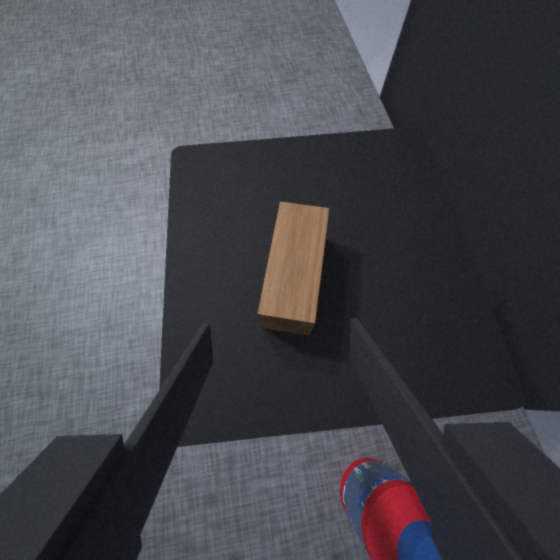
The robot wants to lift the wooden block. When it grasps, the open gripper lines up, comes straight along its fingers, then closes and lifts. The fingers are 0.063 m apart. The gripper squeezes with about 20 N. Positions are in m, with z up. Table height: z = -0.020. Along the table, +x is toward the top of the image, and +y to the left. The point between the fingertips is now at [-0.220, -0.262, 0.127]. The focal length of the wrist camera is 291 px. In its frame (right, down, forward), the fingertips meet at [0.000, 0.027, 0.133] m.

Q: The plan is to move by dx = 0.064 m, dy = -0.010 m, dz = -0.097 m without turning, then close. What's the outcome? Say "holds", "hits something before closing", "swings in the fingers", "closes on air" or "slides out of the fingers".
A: holds

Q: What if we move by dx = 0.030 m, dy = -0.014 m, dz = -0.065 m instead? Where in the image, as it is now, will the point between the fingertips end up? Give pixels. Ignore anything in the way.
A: [301, 313]

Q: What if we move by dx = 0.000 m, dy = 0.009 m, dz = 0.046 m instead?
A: [251, 314]

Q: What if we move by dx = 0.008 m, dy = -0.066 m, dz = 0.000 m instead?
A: [423, 322]

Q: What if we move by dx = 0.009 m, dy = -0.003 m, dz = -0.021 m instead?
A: [286, 330]

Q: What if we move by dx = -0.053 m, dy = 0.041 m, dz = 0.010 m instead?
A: [166, 484]

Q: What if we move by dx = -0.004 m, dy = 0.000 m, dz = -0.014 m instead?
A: [280, 353]

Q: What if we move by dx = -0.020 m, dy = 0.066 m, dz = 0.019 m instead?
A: [104, 386]

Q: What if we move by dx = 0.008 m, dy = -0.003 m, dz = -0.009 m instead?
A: [287, 326]
